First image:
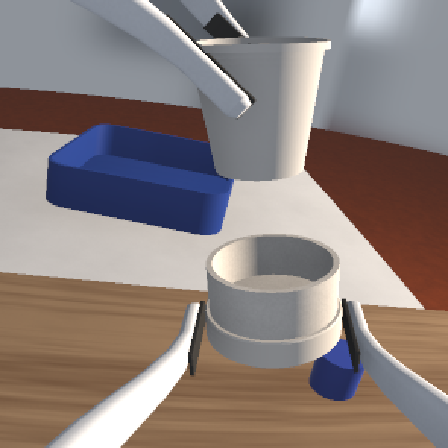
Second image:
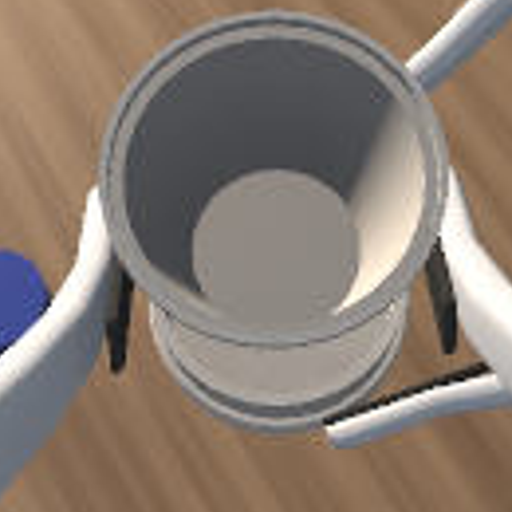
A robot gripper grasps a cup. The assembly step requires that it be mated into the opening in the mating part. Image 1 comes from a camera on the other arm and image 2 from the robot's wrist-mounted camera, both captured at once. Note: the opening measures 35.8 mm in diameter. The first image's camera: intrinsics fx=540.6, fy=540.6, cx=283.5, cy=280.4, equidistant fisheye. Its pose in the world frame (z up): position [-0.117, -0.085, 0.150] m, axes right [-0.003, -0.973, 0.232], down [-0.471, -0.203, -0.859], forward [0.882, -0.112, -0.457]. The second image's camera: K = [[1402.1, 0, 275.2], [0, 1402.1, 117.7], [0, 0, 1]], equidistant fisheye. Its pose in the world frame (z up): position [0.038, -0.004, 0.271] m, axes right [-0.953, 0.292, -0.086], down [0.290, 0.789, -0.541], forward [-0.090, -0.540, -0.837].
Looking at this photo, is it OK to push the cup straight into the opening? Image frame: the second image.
Yes. It's lined up and straight, so push it straight in.
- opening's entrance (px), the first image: (272, 260)
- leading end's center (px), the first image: (259, 167)
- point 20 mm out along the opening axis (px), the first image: (271, 195)
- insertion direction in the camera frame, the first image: [0.00, 0.88, 0.47]
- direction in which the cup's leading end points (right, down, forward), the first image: [0.01, 0.88, 0.47]
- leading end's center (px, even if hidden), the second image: (276, 252)
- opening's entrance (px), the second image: (277, 276)
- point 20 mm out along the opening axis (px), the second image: (275, 242)
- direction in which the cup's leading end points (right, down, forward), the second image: [0.01, 0.34, 0.94]
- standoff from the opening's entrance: 27.8 mm
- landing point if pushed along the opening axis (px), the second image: (279, 298)
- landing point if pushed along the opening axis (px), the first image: (261, 258)
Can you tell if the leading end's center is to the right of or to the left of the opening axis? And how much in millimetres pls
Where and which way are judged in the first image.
left, 3.3 mm
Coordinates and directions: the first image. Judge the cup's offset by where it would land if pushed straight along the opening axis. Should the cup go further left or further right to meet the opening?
right
